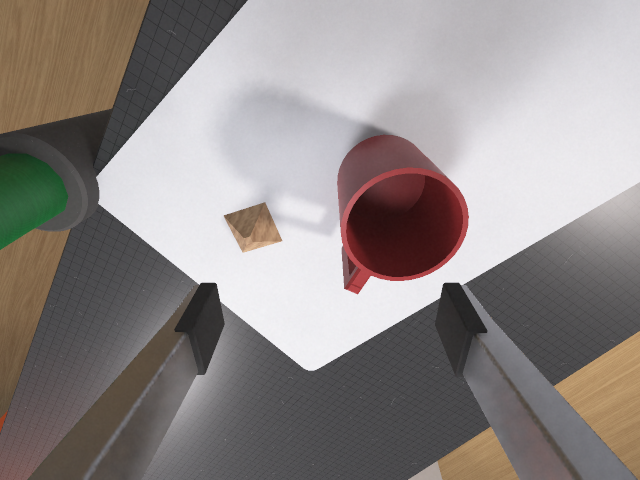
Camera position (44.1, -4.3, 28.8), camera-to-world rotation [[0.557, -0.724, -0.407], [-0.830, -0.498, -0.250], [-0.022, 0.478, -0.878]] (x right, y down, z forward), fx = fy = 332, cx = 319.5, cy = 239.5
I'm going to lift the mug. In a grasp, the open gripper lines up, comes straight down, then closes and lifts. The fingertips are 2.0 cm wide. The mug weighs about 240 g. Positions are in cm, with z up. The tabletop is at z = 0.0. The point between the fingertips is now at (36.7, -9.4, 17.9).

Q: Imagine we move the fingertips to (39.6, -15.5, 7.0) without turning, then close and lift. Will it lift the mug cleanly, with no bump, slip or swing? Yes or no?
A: No

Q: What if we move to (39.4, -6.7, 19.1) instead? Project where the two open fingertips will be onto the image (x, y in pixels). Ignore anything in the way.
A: (171, 240) and (445, 240)

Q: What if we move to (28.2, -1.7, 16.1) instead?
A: (22, 320) and (198, 321)

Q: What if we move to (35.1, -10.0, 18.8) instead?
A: (210, 348) and (428, 349)

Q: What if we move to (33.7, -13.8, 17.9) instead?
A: (273, 383) and (460, 384)
